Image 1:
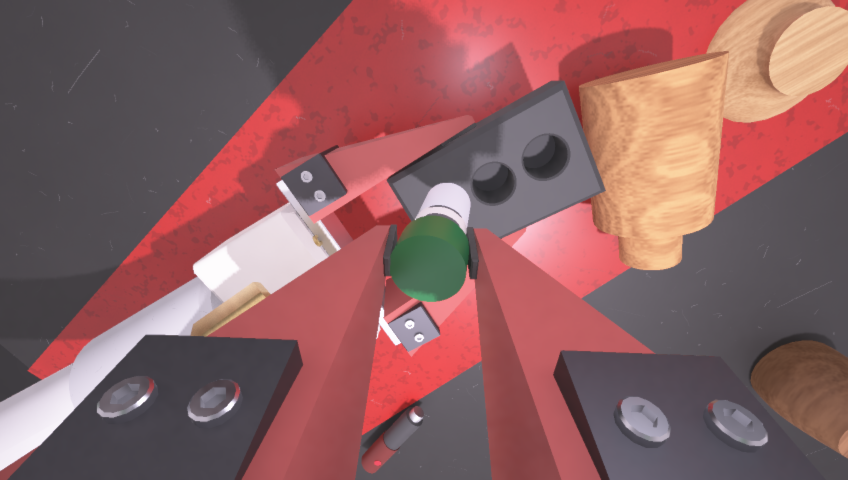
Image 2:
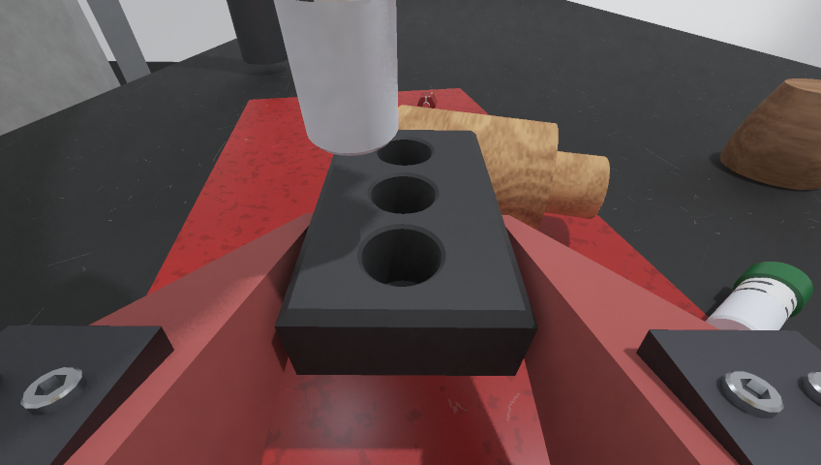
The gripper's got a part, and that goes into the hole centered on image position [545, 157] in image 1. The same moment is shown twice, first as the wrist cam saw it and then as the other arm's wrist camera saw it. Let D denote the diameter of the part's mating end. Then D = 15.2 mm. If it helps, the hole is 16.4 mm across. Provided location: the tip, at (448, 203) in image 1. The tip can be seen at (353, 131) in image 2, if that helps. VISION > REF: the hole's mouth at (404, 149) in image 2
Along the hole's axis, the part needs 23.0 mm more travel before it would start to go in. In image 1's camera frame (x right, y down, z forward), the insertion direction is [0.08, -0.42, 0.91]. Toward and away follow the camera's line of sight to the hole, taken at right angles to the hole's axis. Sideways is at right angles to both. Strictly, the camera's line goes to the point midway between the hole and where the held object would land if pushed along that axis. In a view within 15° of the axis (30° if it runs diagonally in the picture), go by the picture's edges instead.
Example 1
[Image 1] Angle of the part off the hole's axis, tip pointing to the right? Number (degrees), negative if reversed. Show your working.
Tip at (448, 203)
30 mm back along its center line: (434, 245)
If it were straight, that would be at (446, 240)
The difference has a component of 12.6 px to the left
At about 3.73 px/mm, that's 12.6 / 3.73 = 3.4 mm
Its tail end leans asin(3.4 / 30) = 7° that way, so its tip points to the right
Answer: 7
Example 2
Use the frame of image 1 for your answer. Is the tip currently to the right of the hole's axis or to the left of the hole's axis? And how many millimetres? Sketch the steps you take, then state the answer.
Tip at (448, 203), hole at (545, 157)
Gap along the axis ≈ 23.0 mm
Pushed straight in, it lands at (448, 184)
Its miss has a component of 99.2 px to the left
Scale that way ≈ 2.67 px/mm
Offset = 99.2 / 2.67 = 37.2 mm
Answer: 37.2 mm left
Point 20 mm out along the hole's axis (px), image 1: (560, 170)
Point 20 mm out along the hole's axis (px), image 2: (404, 79)
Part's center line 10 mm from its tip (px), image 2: (345, 71)
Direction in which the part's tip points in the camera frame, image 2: [-0.01, 0.66, 0.75]
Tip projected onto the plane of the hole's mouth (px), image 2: (364, 232)
